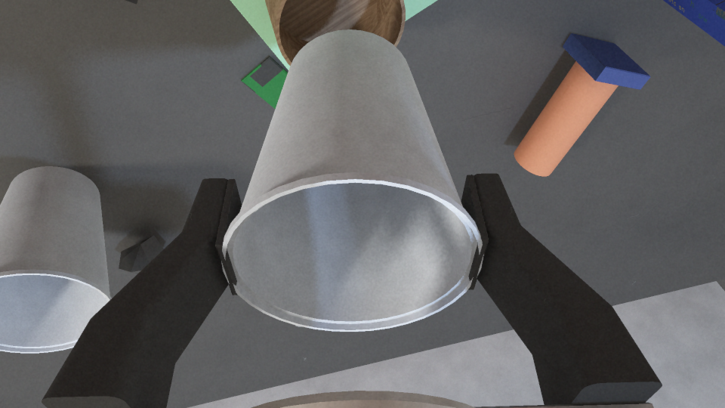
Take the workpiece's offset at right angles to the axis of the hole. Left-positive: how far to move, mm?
-6.1 mm
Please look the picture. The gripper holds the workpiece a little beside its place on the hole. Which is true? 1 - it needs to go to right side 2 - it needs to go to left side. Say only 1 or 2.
1
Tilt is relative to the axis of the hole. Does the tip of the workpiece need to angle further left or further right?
Further left
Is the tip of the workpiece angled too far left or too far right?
Too far right
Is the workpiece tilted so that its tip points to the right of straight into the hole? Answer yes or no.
yes
